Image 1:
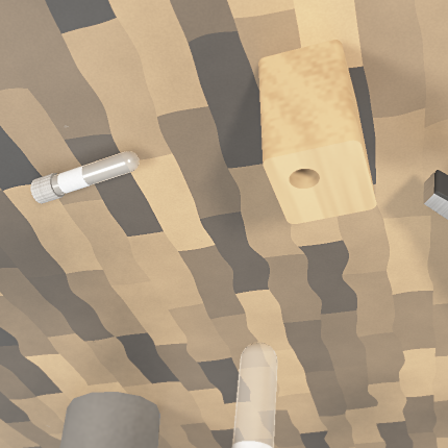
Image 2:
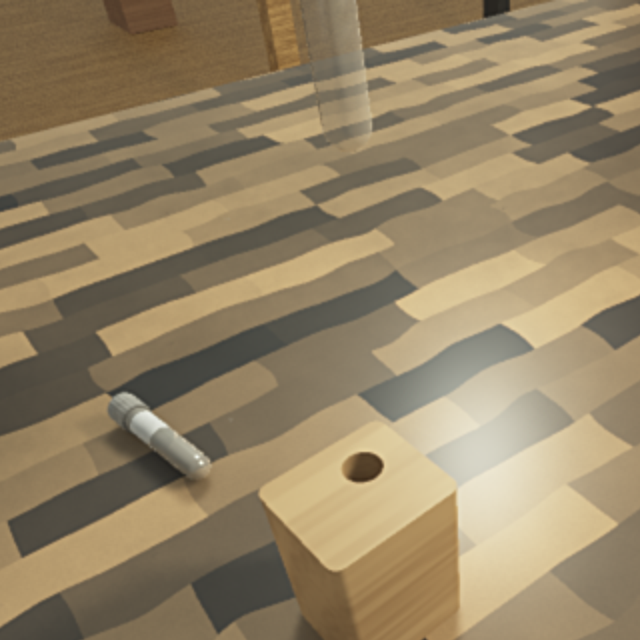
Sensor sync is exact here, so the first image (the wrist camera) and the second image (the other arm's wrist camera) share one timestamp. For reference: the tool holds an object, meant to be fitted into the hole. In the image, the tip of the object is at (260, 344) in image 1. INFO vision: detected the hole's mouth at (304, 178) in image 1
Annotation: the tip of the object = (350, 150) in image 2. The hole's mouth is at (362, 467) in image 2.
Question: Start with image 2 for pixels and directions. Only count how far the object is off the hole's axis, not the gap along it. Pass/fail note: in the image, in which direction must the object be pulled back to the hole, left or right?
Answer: Left
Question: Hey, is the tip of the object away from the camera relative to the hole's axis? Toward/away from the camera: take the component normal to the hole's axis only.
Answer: Yes
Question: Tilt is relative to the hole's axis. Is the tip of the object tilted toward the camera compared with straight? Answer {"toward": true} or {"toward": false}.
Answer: {"toward": true}
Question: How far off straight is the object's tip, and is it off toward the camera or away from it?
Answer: 5°, toward the camera
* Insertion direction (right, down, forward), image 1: [0.00, -0.72, 0.69]
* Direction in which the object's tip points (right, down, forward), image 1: [0.09, -0.71, 0.69]
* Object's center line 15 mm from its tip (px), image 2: (334, 43)
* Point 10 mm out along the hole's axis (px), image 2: (356, 432)
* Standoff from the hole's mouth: 57.0 mm
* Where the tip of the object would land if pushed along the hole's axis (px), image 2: (384, 409)
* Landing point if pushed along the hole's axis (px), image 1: (254, 154)
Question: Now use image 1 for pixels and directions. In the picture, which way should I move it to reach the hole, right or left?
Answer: right
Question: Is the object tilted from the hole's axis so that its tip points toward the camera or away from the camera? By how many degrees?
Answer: Away, 1 degree
